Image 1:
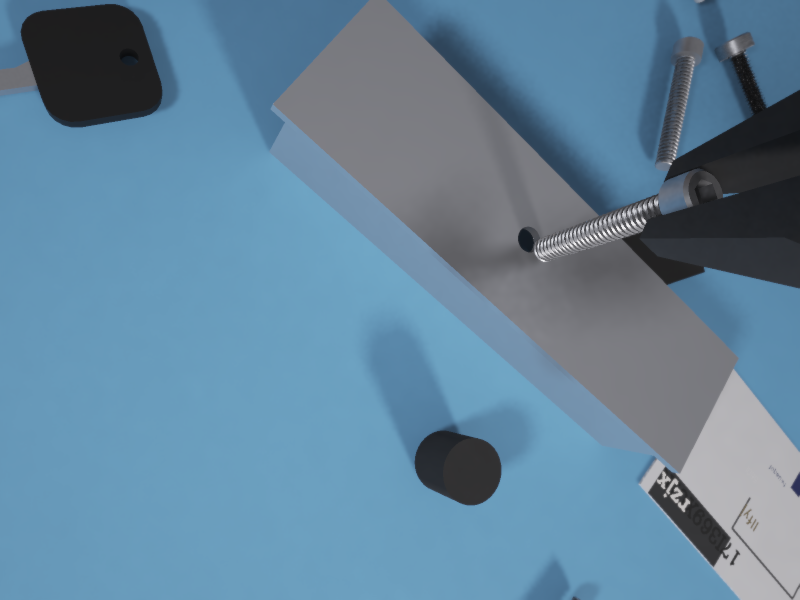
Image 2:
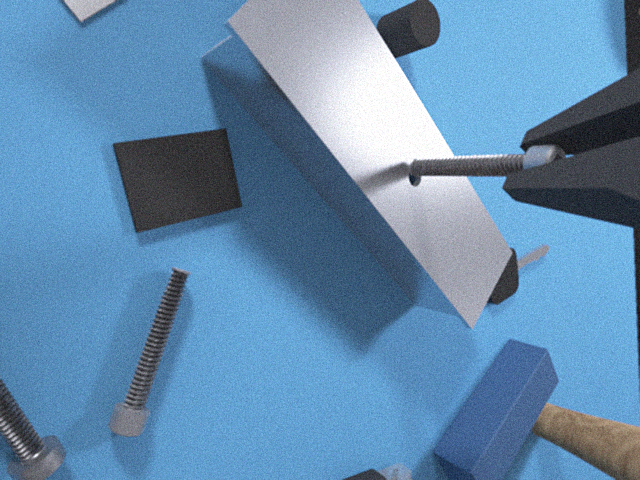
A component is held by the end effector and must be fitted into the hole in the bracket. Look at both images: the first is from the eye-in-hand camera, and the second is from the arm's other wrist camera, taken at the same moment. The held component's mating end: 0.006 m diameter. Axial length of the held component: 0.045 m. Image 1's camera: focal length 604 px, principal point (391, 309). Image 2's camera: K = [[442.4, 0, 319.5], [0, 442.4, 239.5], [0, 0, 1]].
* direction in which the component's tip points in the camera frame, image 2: [-0.57, -0.12, 0.81]
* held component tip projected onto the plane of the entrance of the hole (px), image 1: (538, 251)

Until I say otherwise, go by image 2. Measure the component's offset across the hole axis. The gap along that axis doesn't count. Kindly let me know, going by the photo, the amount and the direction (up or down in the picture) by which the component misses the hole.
Up, 3.1 mm
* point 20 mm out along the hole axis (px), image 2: (467, 174)
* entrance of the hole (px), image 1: (529, 239)
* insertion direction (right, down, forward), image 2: [-0.59, -0.08, 0.80]
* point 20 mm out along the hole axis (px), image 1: (583, 221)
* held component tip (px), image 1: (543, 250)

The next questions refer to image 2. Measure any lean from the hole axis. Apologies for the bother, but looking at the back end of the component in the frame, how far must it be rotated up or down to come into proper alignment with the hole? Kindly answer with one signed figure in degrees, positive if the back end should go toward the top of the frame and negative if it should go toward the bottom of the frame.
+2.3°

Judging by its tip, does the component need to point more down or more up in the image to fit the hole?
down
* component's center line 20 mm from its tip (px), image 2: (467, 166)

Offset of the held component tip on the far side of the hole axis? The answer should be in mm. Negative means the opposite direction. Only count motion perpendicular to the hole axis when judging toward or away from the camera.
-2.1
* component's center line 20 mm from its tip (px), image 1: (602, 229)

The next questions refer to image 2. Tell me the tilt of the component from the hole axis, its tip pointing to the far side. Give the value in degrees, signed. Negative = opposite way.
1.7
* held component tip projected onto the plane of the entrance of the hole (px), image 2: (410, 167)
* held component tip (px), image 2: (415, 167)
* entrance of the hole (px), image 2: (415, 177)

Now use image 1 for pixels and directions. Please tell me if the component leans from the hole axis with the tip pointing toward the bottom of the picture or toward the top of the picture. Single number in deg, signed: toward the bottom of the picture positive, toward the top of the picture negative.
2.0

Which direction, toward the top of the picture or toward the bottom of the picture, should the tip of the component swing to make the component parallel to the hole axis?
up
